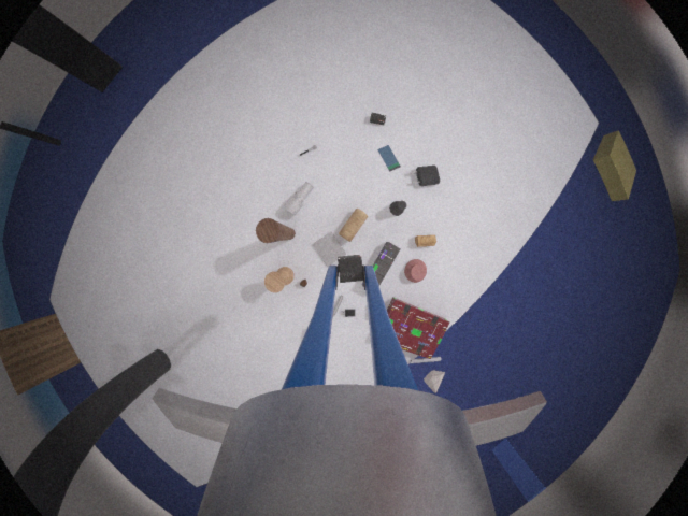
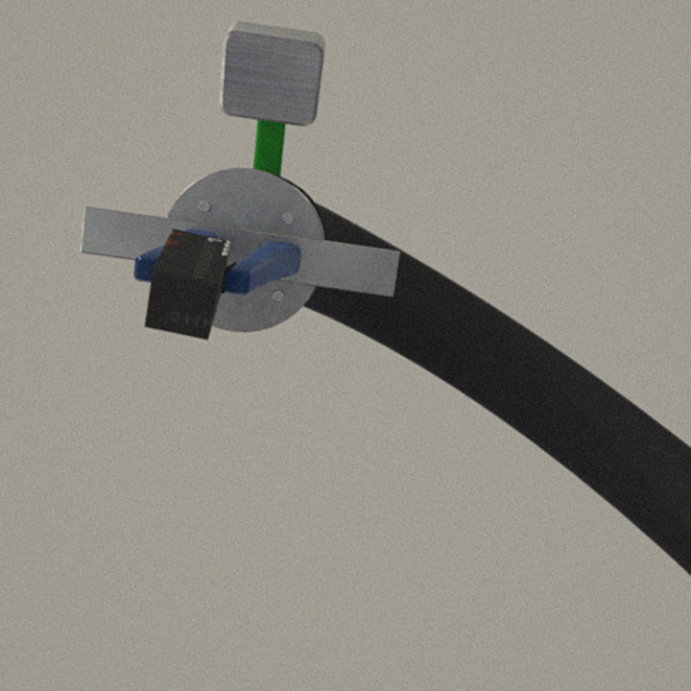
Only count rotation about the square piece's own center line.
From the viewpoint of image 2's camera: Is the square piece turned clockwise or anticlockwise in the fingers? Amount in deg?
clockwise, 5.7°
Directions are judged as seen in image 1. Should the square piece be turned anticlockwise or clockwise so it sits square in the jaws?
clockwise
